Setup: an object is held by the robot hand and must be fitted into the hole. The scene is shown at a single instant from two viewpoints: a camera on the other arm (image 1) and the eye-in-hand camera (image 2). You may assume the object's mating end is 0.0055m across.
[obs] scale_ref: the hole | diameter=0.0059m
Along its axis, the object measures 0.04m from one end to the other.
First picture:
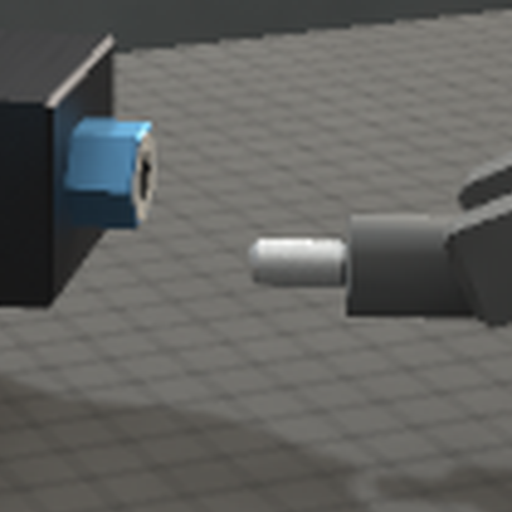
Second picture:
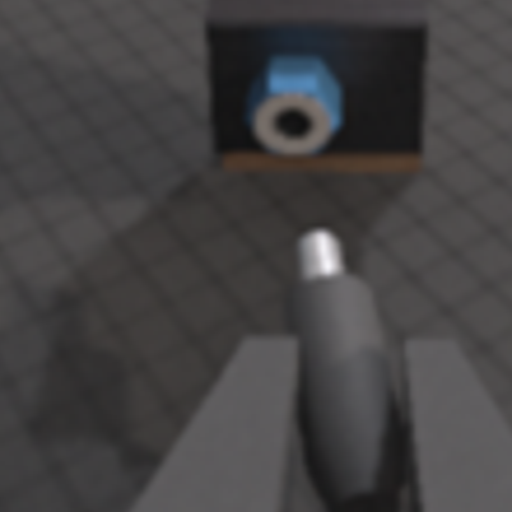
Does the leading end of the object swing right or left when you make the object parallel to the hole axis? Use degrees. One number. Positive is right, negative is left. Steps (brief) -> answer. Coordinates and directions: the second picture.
Leading end at [315, 244]
30 mm back along its center line: [351, 436]
If it were straight, that would be at [307, 437]
The difference has a component of 43.8 px right
At about 8.83 px/mm, that's 43.8 / 8.83 = 5.0 mm
Its tail end leans asin(5.0 / 30) = 10° that way, so its leading end points left
Answer: 10

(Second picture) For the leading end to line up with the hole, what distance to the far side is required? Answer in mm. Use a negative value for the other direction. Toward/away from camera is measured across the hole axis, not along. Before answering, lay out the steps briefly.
The second picture: leading end at [315, 244], hole at [292, 123]
The first picture: leading end at [251, 262], hole at [144, 176]
Let g be the gap along the axis, d the offset away from the second picture's camera, and s the offset to the right in the second picture
s ≈ 4.0 mm
In the second picture it looks 15.6 mm out along the axis: 0.63 g + 0.77 d - 0.01 s = 15.6
In the first picture it looks 13.0 mm out along the axis: 0.98 g + 0.05 d + 0.19 s = 13.0
Solving: g = 12.0 mm, d = 10.5 mm
Answer: -10.5
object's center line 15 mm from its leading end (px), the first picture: [384, 265]
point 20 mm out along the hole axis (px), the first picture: [320, 188]
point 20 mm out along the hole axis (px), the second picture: [285, 227]
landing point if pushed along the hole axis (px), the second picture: [318, 183]
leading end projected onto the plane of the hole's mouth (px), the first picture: [149, 254]
